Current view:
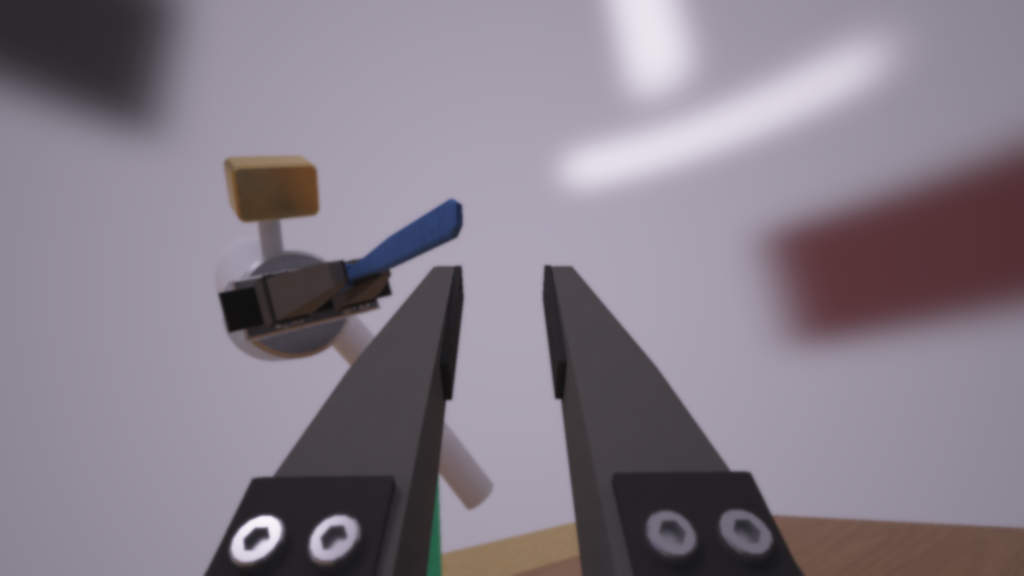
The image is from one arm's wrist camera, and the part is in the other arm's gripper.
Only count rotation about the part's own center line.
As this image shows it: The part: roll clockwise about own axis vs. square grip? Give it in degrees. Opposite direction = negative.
15
